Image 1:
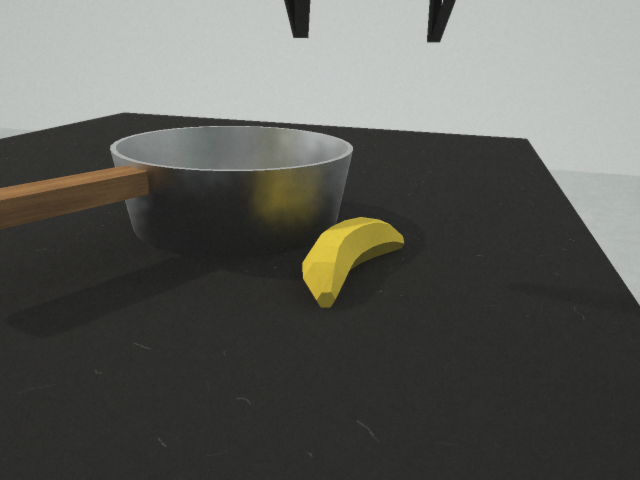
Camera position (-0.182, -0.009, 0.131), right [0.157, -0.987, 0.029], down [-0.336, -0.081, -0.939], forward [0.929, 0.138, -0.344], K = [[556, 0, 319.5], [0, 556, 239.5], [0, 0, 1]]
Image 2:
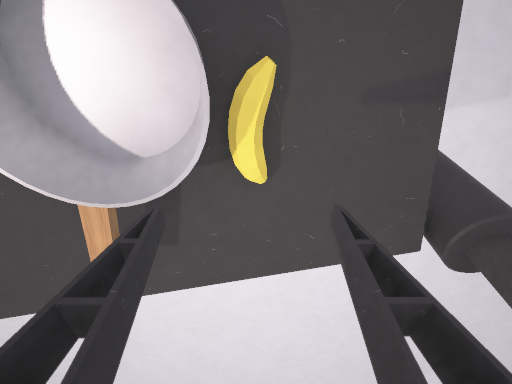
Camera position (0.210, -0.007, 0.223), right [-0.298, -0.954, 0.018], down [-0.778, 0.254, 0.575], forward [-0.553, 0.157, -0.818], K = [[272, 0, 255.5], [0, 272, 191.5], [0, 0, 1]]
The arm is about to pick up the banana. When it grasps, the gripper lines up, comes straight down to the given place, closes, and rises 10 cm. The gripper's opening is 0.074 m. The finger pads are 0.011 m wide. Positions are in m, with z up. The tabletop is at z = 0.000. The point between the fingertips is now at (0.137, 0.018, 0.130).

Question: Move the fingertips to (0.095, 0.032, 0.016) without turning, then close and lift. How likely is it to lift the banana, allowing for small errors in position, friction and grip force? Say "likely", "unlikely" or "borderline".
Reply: borderline
